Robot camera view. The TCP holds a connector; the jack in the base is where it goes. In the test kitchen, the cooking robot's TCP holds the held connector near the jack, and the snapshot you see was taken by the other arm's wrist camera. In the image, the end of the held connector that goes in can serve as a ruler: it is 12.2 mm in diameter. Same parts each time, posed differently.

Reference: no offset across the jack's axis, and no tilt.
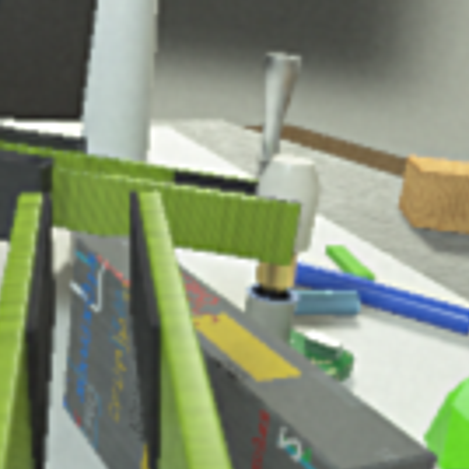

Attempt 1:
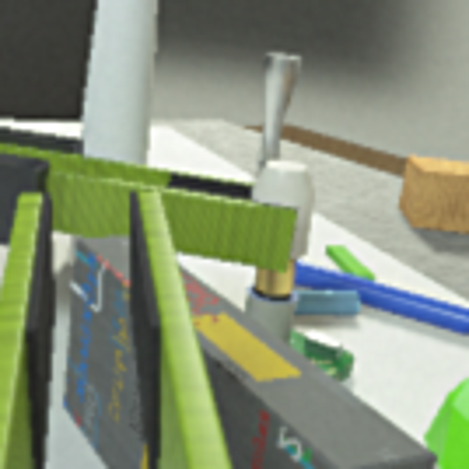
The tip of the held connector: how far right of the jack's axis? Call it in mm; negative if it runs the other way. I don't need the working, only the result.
0.2
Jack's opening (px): x=272, y=293
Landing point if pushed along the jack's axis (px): x=272, y=295
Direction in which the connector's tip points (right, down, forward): [-0.05, 0.94, 0.32]

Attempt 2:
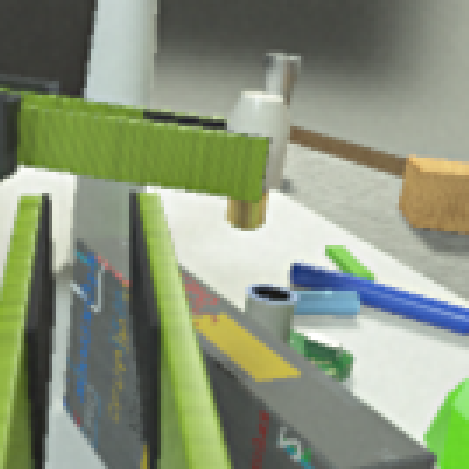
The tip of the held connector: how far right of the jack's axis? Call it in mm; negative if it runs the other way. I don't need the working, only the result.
-11.5
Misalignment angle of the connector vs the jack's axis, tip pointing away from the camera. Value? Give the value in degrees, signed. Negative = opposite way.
0
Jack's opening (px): x=272, y=293
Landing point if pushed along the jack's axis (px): x=235, y=286
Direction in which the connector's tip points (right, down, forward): [-0.10, 0.94, 0.32]
